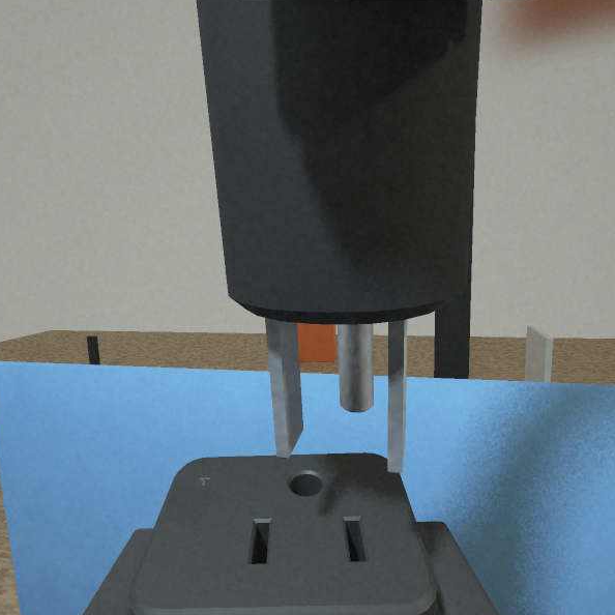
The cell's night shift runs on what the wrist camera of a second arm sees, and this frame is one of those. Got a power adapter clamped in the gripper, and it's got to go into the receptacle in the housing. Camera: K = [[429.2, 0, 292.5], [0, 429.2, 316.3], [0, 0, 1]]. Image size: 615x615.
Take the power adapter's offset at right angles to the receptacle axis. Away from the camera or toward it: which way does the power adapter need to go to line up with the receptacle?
away
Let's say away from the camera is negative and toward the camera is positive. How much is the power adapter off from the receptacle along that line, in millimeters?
+2 mm
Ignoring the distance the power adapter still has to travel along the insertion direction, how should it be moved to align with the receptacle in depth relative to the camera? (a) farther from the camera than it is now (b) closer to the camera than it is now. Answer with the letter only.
a
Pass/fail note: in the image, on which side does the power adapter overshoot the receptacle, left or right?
Right
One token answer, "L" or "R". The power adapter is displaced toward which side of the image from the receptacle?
R
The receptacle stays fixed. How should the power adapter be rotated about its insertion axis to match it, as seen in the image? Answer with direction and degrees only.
counterclockwise 16.5 degrees
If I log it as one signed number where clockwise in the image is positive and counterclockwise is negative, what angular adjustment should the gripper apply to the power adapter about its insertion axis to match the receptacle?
-16.5°
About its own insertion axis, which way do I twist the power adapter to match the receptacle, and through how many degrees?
Counterclockwise, through 16.5 degrees.
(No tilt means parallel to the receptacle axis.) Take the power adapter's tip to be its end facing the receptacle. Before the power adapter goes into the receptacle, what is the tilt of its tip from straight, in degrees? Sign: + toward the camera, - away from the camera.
+1.6°
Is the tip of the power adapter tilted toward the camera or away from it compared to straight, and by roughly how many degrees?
Toward the camera, 1.6°
